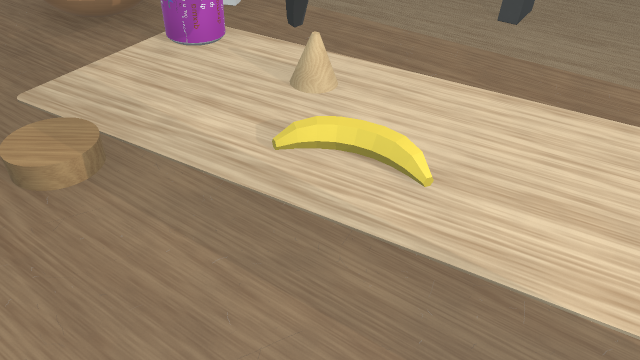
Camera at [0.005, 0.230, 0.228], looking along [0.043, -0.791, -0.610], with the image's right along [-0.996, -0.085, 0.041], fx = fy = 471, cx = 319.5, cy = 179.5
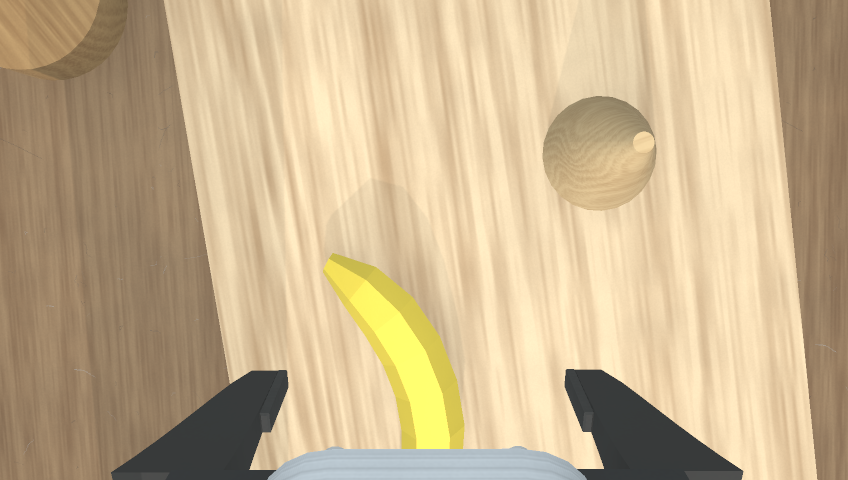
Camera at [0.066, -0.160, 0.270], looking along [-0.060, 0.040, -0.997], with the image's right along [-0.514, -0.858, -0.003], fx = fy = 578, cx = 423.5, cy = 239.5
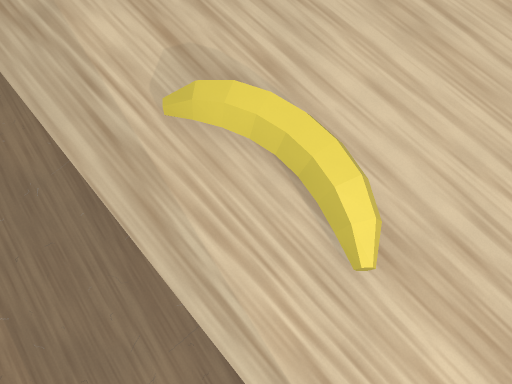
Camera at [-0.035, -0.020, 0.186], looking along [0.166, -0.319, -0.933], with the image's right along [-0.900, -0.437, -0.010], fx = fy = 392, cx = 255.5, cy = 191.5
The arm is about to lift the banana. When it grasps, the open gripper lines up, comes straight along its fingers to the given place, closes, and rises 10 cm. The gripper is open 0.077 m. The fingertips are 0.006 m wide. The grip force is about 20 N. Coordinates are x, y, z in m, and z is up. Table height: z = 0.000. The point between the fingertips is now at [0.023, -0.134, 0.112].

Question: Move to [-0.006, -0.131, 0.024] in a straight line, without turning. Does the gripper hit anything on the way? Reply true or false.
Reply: false
